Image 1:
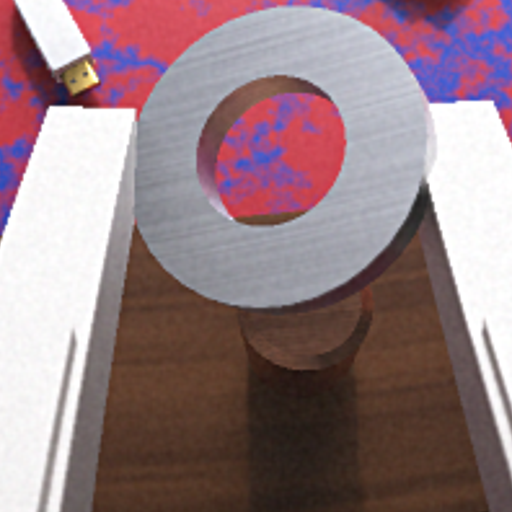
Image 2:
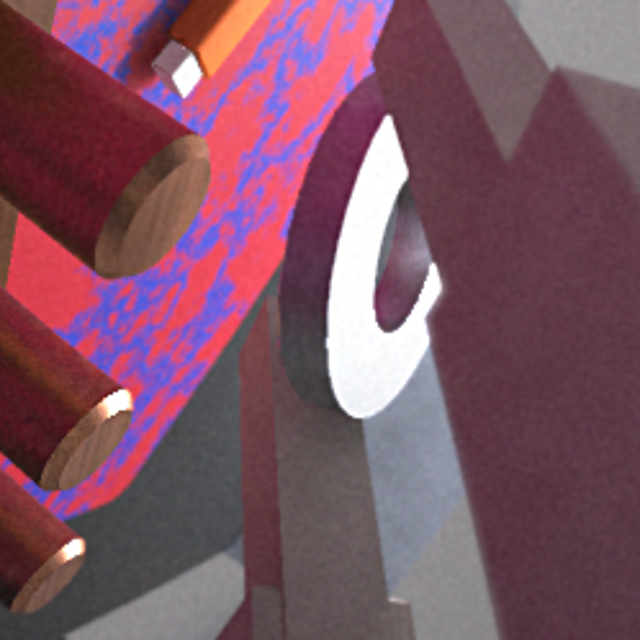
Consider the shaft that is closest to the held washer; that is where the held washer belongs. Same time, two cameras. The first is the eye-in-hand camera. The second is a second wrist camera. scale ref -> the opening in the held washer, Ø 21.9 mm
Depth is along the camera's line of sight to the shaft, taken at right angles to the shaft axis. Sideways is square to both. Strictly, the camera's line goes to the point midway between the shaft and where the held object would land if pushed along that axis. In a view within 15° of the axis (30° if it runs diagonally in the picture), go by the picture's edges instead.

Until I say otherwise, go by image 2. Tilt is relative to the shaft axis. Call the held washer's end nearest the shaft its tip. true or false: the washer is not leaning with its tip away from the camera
false
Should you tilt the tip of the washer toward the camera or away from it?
toward
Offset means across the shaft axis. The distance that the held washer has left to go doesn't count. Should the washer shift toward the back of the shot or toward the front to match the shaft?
Toward the front
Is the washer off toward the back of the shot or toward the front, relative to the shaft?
Toward the back
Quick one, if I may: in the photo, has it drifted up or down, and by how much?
Up, 11 mm
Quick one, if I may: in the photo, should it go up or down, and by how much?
Down, 11 mm
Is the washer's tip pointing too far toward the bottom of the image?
Yes
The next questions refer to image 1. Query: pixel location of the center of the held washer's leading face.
(286, 163)
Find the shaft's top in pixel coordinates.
(305, 302)
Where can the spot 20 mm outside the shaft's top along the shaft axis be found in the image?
(307, 272)
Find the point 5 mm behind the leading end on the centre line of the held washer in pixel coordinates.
(272, 152)
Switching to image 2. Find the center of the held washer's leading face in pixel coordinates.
(363, 238)
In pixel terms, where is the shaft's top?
(166, 217)
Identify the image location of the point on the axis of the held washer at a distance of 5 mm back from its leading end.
(399, 246)
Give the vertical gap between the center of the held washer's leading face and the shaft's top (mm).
19 mm
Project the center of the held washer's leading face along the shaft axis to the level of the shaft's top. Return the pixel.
(243, 161)
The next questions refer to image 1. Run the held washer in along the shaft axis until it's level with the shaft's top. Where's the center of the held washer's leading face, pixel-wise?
(285, 204)
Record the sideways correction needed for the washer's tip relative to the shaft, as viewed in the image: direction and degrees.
Left, 22°
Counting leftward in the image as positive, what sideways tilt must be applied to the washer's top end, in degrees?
-22°
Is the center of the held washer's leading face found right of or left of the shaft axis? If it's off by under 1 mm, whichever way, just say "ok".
Left
